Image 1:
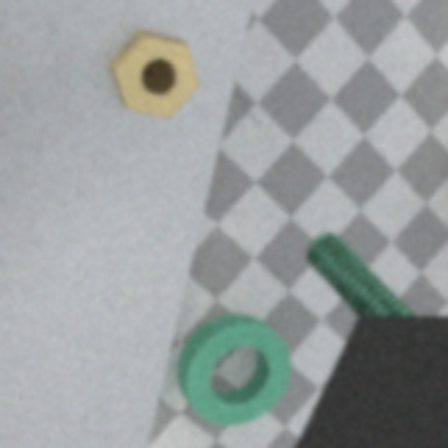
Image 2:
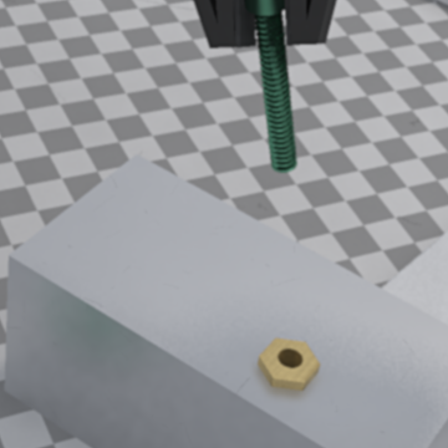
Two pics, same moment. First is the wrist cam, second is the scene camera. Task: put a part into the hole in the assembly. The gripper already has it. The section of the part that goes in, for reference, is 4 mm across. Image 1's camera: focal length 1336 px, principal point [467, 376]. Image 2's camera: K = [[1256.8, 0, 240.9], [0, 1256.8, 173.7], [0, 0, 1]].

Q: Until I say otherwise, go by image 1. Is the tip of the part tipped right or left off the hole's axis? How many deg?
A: 3 deg left
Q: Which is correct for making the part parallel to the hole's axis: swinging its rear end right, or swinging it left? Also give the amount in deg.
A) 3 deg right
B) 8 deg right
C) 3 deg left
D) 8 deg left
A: C
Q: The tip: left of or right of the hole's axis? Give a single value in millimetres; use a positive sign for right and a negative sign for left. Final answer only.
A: 0.2
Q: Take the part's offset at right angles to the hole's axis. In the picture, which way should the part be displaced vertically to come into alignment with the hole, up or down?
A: Up
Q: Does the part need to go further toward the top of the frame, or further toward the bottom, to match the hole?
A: Further toward the top
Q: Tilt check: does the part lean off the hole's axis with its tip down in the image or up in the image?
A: up
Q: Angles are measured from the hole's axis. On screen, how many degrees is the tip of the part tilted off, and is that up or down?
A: 14°, up
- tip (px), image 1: [322, 248]
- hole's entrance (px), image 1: [159, 77]
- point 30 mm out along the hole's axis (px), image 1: [269, 143]
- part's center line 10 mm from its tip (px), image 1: [376, 305]
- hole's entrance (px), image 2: [290, 358]
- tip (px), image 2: [284, 165]
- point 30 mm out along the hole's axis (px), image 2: [322, 228]
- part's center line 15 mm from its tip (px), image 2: [275, 83]
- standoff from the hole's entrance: 40.2 mm
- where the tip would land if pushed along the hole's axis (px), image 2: [245, 346]
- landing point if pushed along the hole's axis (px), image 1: [167, 141]
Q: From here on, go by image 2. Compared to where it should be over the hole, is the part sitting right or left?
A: left
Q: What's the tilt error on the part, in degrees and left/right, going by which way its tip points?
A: 14° right
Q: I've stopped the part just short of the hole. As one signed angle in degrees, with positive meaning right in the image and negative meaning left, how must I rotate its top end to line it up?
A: 14°
